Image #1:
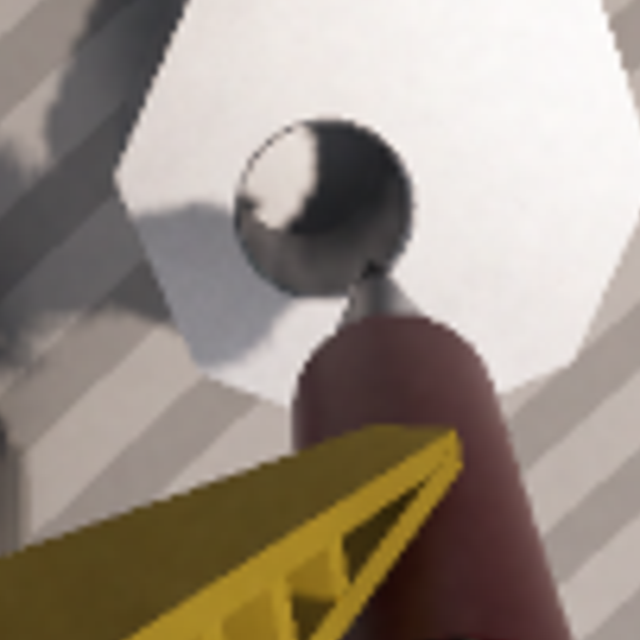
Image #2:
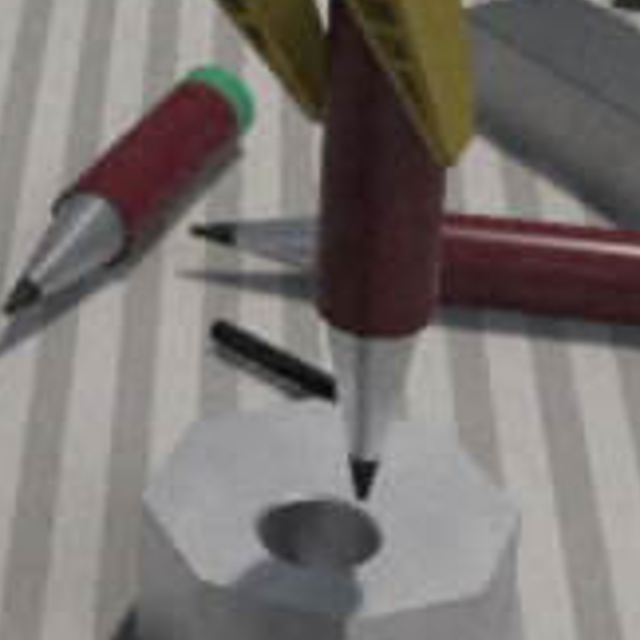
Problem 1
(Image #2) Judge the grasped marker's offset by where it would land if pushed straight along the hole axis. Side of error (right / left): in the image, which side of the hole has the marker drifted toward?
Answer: Right
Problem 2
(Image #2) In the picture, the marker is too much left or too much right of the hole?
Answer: Too much right
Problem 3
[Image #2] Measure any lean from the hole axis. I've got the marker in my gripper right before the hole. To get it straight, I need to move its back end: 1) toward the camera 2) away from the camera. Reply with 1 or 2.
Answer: 2
